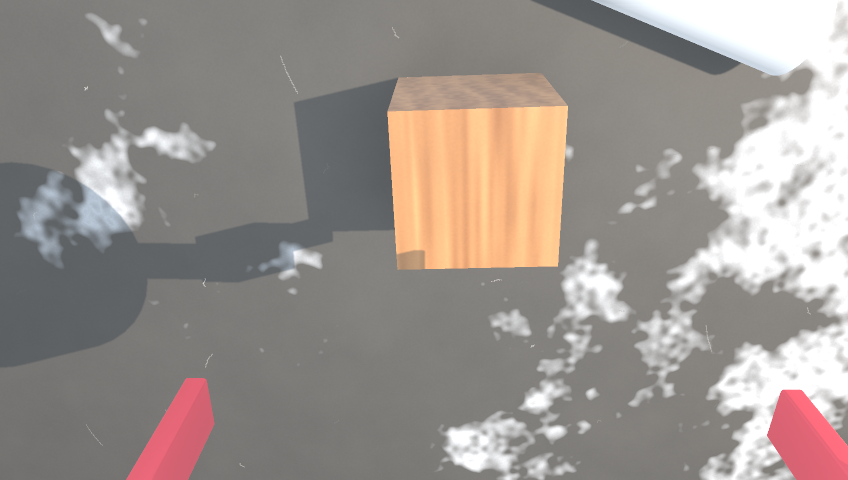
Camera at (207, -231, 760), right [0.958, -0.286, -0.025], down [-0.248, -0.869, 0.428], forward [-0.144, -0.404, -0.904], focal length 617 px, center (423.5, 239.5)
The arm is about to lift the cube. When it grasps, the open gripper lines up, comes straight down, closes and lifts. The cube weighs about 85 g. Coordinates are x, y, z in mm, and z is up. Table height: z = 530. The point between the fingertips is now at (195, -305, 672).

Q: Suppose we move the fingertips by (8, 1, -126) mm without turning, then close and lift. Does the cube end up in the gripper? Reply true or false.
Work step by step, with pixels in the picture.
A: Open fingertips: (347, 163) and (626, 166)
Their height above the table: 16 mm
Way in: clear.
The fingers overlap it by 36 mm from their tips.
Width at the pads: 51 mm
Once gripped, the pads press on it head-on.
Weight: about 85 g
Center of mass: (473, 165), 3 mm horizontally from the middle of where it's gripped
The pads can hold that.
Answer: true
